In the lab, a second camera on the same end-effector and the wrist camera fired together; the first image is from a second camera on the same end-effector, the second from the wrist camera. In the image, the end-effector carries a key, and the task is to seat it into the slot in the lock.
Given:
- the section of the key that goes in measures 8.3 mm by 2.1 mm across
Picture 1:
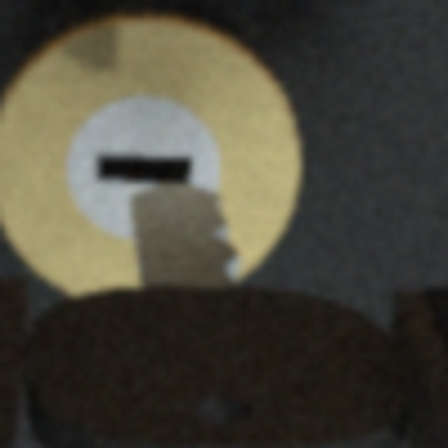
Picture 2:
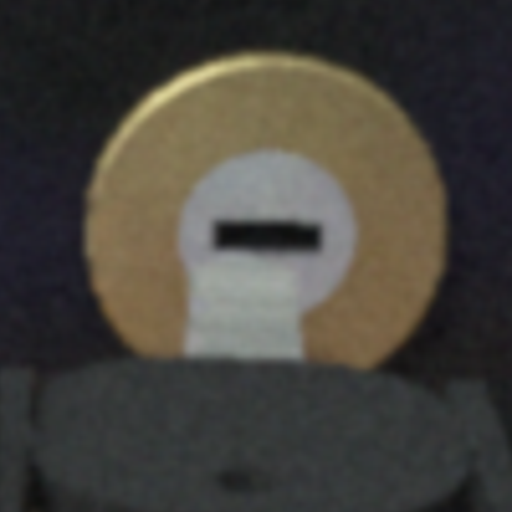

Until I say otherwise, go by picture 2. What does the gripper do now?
Tilt the key's back end 2° to the right, pivoting on its tip. Move the key 2.7 mm to the right. Then guide it straight in.
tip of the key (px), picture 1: (175, 194)
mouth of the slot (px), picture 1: (143, 169)
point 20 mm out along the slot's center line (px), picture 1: (148, 253)
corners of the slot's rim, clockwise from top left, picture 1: (96, 154), (192, 156), (191, 184), (95, 181)
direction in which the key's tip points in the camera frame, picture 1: [-0.03, -0.35, 0.94]
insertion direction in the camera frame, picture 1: [0.01, -0.36, 0.93]
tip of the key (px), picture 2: (238, 270)
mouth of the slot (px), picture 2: (267, 236)
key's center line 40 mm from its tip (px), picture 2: (245, 465)
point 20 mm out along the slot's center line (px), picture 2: (284, 312)
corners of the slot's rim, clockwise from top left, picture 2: (213, 218), (322, 221), (321, 254), (211, 251)
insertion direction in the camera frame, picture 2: [0.00, -0.29, 0.96]
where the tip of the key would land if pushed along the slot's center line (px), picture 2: (234, 242)
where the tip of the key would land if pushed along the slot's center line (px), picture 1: (172, 163)
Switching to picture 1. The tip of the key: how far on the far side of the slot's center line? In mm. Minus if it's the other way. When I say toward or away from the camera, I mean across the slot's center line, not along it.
-0.3
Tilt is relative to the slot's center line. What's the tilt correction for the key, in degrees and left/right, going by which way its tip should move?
2° right
